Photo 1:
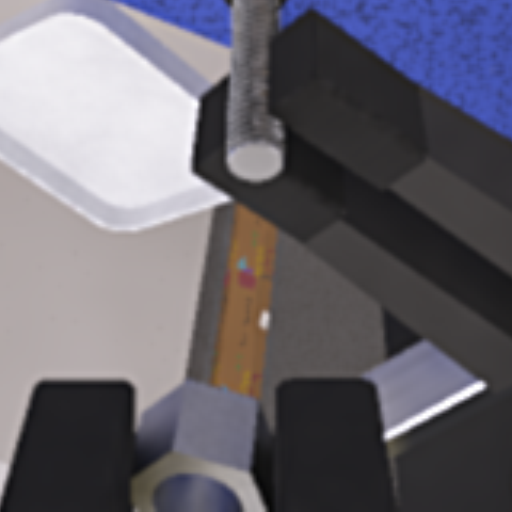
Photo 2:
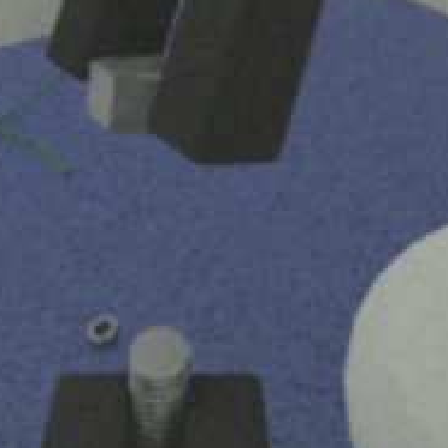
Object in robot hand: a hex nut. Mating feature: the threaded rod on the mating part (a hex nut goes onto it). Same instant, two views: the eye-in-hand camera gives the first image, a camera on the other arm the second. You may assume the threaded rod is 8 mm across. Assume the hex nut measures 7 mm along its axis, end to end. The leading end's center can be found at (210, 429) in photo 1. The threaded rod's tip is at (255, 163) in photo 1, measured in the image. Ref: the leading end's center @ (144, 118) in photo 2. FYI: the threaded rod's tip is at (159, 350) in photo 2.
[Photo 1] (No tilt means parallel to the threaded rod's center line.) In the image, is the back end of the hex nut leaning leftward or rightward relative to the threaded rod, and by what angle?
Leftward, 8°

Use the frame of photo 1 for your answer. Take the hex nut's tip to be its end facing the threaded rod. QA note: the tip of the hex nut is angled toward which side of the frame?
Right

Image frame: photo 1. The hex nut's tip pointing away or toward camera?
away

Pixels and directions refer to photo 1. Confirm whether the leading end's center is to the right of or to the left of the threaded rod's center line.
Left

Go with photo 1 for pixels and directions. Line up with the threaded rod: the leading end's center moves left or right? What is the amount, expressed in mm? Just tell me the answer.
4.6 mm right

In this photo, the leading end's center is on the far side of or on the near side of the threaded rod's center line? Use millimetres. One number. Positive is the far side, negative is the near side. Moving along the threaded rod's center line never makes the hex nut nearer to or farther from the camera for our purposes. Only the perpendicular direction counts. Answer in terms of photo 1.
-0.9
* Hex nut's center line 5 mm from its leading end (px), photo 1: (201, 485)
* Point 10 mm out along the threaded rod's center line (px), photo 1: (255, 236)
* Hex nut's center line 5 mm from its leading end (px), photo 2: (147, 79)
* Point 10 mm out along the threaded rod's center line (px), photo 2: (159, 283)
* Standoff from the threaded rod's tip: 30.5 mm
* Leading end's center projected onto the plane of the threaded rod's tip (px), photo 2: (144, 323)
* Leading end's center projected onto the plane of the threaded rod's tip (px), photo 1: (221, 159)

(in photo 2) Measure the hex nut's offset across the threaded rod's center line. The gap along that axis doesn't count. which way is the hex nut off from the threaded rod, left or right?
left
